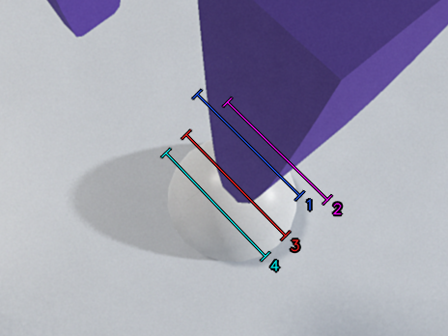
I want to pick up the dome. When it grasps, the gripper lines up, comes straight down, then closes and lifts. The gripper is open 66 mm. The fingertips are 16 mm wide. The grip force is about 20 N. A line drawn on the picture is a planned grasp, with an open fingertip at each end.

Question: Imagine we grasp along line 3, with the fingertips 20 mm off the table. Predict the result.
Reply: It slips out of the fingers as they lift.
